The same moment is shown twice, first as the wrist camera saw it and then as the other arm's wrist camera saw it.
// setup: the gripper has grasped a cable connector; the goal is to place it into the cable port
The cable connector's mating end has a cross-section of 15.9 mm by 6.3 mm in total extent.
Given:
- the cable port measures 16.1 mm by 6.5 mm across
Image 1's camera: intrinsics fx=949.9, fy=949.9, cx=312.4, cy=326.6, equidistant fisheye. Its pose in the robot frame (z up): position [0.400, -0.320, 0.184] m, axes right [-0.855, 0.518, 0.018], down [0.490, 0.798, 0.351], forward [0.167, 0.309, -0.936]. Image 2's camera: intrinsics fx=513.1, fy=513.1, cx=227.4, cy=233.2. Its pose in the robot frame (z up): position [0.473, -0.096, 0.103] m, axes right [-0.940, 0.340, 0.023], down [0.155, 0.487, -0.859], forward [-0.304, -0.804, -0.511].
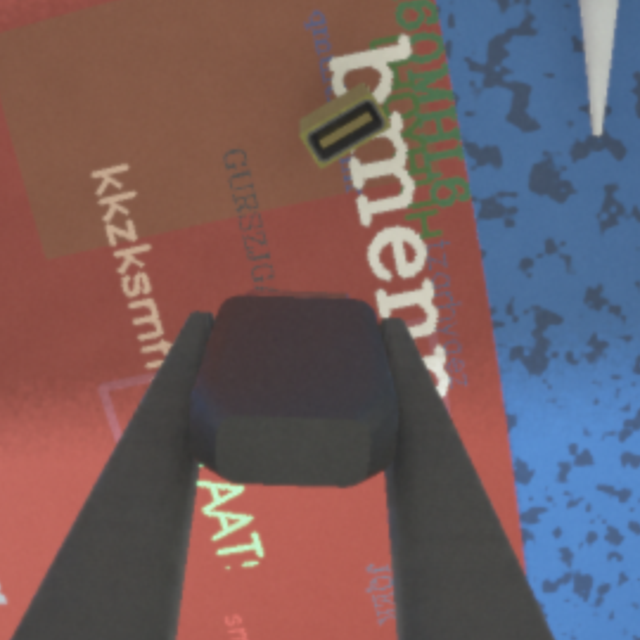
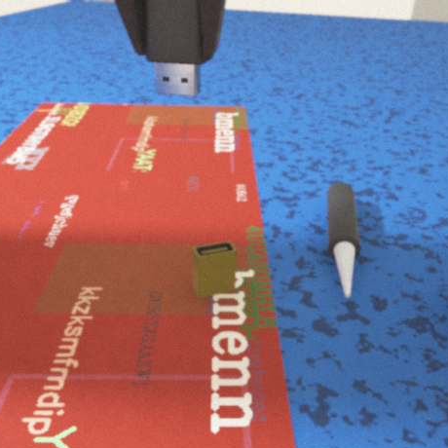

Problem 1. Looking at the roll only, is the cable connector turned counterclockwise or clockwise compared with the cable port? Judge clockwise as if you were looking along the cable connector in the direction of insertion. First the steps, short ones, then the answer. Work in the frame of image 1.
Across its tip, its midline runs from (244, 309) to (350, 312)
Matched to the cable port, that would run from (252, 337) to (342, 284)
So it's rolled about 33° clockwise
Final answer: clockwise

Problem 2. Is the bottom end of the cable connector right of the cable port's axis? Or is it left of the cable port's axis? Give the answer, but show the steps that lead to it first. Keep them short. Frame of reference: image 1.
Tip at (297, 311), cable port at (345, 130)
Gap along the axis ≈ 76.0 mm
Pushed straight in, it lands at (296, 198)
Its miss has a component of 49.2 px left
Scale that way ≈ 4.46 px/mm
Offset = 49.2 / 4.46 = 11.0 mm
Final answer: left

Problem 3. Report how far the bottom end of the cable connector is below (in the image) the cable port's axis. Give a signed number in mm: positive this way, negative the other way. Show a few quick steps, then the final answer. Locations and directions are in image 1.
Tip at (297, 311), cable port at (345, 130)
Gap along the axis ≈ 76.0 mm
Pushed straight in, it lands at (296, 198)
Its miss has a component of 67.7 px down in the image
Scale that way ≈ 4.36 px/mm
Offset = 67.7 / 4.36 = 15.5 mm
Final answer: 15.5

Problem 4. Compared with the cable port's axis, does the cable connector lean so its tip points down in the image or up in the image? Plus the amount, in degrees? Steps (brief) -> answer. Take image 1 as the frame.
Tip at (297, 311)
30 mm back along its center line: (295, 382)
If it were straight, that would be at (298, 394)
The difference has a component of 12.4 px up in the image
At about 7.58 px/mm, that's 12.4 / 7.58 = 1.6 mm
Its tail end leans asin(1.6 / 30) = 3° that way, so its tip points down in the image
Final answer: 3° down

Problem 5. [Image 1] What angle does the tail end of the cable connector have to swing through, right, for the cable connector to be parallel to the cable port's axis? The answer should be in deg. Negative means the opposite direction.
1
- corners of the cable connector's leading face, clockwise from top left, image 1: (244, 288), (351, 292), (349, 332), (244, 329)
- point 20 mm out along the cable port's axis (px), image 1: (350, 145)
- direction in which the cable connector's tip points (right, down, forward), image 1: [-0.01, -0.30, 0.95]
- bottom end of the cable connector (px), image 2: (178, 92)
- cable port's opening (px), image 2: (214, 249)
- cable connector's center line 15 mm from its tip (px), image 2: (177, 50)
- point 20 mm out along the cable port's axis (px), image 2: (215, 211)
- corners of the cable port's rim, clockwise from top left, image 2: (196, 248), (228, 242), (233, 249), (200, 255)
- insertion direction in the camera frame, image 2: [-0.02, 0.86, 0.51]
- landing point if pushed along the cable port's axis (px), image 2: (182, 264)
